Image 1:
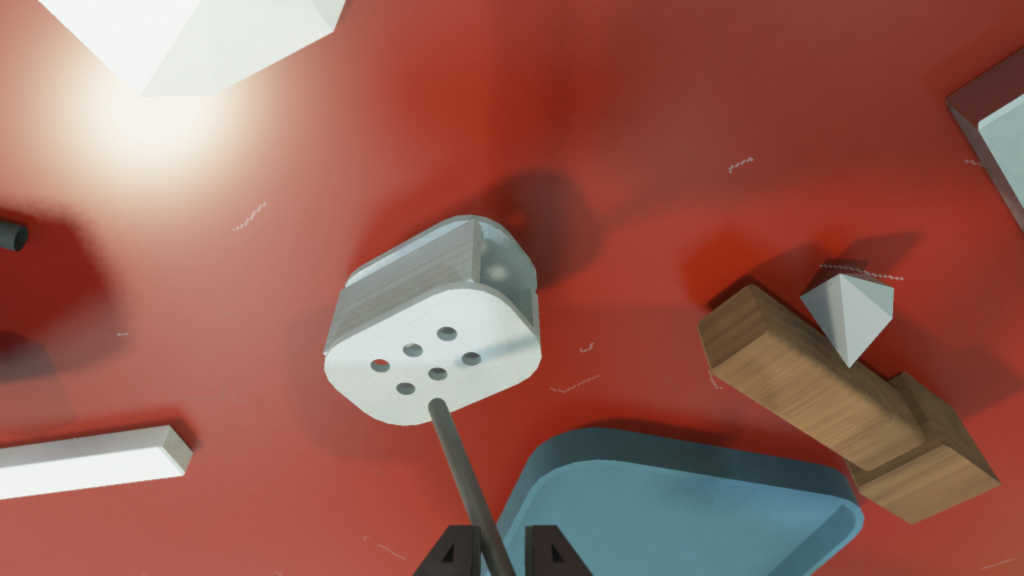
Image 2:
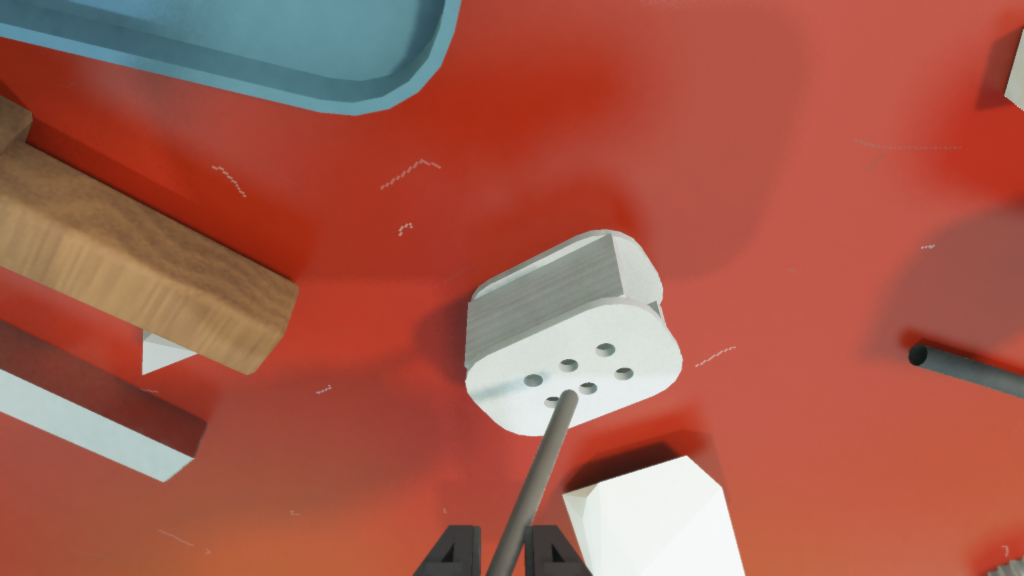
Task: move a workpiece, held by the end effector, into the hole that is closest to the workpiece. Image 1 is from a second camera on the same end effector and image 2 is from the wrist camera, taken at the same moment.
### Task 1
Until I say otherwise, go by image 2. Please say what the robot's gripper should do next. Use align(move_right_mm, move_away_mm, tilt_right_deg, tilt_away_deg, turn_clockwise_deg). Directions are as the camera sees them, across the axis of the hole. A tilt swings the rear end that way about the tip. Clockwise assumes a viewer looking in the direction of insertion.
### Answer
align(-0.2, 0.0, 21, 3, 0)

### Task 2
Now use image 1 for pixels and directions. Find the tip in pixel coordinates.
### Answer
[434, 400]

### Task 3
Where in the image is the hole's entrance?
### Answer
[437, 374]

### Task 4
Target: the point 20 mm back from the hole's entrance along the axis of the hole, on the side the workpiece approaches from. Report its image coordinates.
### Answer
[430, 449]

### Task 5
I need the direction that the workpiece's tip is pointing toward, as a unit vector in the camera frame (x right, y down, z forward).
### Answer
[-0.36, -0.61, 0.71]

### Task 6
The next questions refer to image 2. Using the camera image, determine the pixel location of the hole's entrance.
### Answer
[568, 365]

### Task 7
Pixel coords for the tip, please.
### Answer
[571, 392]

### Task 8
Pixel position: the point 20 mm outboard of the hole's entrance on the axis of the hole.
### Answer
[576, 441]

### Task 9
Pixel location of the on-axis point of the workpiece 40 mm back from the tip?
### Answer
[504, 561]

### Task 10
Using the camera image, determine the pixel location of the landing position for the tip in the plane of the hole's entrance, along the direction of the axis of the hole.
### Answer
[569, 365]

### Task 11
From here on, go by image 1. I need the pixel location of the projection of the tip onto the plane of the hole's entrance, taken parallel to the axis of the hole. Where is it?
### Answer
[437, 374]
